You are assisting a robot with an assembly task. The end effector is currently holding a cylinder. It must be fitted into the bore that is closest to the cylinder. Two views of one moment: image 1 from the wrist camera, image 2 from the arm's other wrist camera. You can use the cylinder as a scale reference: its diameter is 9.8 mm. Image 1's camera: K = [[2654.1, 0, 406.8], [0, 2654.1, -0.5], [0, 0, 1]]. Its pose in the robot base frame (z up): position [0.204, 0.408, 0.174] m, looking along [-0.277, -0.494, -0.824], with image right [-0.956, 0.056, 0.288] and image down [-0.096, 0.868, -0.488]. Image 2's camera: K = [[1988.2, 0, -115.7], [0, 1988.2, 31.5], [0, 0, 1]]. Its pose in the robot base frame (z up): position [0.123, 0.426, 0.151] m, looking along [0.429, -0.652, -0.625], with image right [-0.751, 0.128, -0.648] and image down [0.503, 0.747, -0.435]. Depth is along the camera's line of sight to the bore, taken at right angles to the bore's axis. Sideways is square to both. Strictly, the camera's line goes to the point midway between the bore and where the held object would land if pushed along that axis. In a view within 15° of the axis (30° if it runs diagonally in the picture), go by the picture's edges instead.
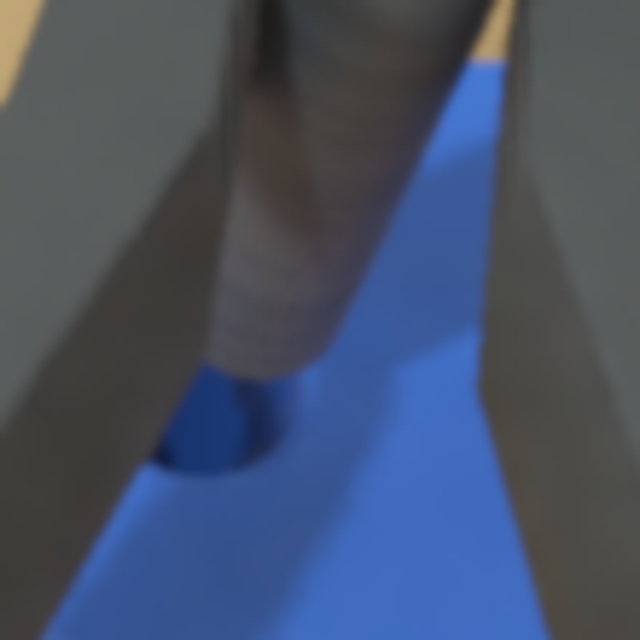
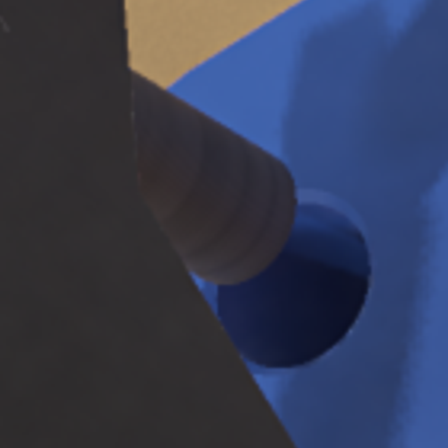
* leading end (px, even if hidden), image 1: (253, 304)
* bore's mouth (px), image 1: (199, 368)
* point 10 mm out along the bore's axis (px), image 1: (241, 298)
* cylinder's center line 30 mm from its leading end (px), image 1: (361, 40)
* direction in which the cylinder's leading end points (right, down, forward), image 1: [-0.21, 0.50, 0.84]
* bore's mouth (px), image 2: (285, 280)
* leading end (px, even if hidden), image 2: (247, 222)
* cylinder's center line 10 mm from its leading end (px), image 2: (156, 170)
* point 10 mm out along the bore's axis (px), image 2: (208, 227)
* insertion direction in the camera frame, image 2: [0.65, 0.43, 0.63]
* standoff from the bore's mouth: 6.9 mm
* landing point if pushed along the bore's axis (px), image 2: (299, 258)
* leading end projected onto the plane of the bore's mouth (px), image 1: (224, 352)
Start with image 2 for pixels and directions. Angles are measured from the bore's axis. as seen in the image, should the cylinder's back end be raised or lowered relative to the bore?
it should be raised.
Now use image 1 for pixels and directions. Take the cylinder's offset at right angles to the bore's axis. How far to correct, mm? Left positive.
0.7 mm
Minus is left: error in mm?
0.7 mm
